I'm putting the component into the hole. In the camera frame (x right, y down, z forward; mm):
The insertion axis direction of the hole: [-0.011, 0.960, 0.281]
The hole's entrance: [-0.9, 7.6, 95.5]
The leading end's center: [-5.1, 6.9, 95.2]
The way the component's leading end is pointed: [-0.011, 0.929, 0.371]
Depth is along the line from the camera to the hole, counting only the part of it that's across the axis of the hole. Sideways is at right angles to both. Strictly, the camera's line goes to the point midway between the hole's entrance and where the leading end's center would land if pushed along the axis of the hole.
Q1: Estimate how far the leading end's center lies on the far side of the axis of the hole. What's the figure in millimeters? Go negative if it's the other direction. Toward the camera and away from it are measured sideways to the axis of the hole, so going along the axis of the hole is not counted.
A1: 0.0
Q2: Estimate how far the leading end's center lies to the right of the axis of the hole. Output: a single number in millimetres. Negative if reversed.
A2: -4.2
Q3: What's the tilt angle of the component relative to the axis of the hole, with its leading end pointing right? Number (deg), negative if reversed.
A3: 0
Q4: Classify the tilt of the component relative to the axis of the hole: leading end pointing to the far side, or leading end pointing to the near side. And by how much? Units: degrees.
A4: Far side, 5 degrees
